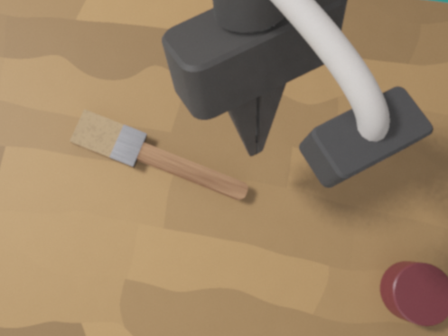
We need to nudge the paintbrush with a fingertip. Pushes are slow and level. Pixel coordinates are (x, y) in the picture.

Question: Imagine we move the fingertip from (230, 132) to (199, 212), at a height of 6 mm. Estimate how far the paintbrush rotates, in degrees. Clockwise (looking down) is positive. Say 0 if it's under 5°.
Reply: 25
